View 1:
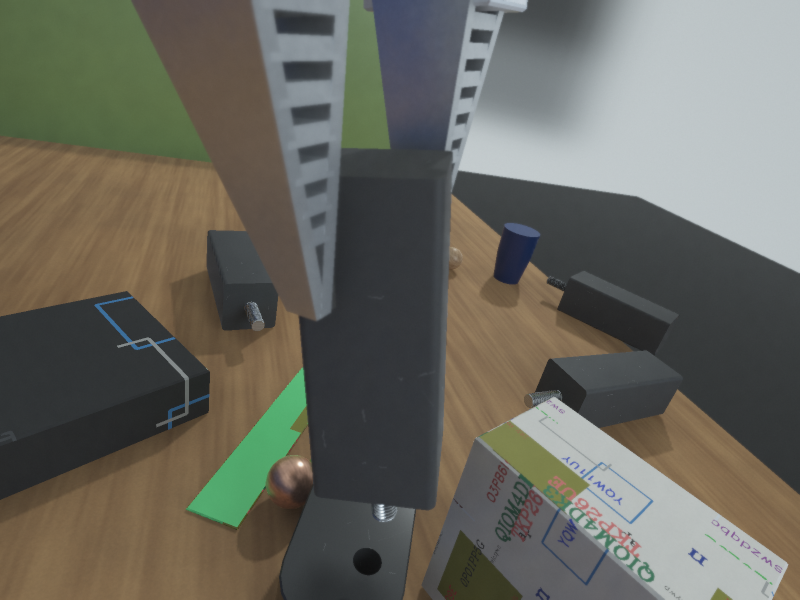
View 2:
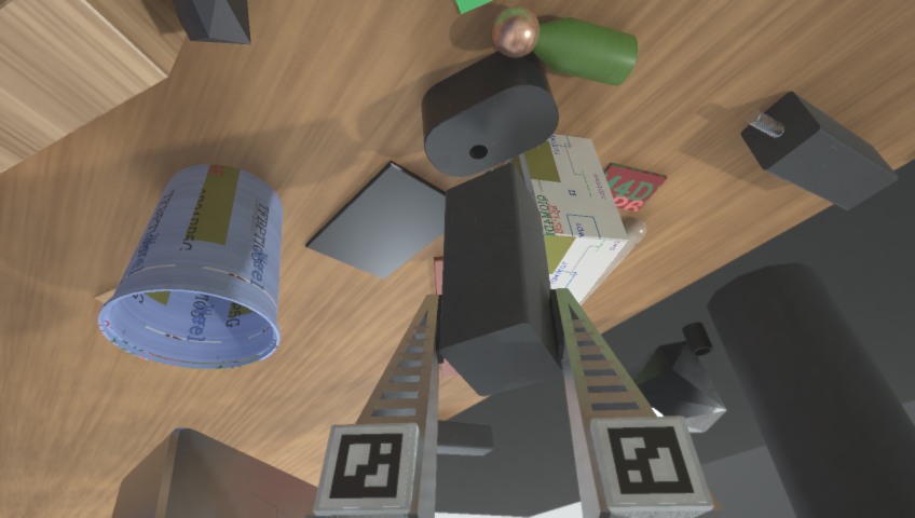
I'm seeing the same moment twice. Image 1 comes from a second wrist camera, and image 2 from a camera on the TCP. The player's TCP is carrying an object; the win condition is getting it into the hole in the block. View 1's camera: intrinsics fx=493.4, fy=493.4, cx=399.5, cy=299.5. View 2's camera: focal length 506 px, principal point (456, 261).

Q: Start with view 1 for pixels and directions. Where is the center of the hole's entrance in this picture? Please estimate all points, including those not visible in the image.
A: (367, 561)
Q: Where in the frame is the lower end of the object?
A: (384, 512)
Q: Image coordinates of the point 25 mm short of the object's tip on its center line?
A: (382, 428)
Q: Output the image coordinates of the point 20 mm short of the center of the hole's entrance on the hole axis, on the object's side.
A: (383, 504)
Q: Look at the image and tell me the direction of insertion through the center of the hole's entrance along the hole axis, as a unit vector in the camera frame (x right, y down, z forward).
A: [-0.20, 0.87, 0.45]
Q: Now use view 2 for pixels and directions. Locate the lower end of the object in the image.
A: (492, 176)
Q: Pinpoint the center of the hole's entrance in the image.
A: (478, 152)
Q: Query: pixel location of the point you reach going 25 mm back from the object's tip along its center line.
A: (494, 220)
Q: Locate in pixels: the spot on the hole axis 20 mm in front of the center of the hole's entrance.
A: (484, 190)
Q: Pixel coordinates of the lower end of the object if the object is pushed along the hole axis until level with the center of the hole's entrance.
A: (487, 150)
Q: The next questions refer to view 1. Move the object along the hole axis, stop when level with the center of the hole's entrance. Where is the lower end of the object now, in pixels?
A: (373, 550)
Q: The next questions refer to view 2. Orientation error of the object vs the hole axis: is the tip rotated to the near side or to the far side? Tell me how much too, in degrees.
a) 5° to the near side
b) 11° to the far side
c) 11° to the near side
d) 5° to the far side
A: b
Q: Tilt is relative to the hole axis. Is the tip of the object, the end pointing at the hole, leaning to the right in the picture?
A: Yes
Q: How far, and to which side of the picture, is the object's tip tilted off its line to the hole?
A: 4° to the right
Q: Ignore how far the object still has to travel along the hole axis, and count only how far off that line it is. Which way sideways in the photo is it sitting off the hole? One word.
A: right
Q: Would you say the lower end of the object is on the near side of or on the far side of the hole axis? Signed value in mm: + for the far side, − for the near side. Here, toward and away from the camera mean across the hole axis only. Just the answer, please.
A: -0.1
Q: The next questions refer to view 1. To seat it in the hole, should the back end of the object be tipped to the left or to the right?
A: right
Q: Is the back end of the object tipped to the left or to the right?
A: left
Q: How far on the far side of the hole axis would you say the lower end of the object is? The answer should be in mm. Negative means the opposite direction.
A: 3.4
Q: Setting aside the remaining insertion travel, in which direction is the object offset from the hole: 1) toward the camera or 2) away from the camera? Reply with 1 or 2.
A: 2
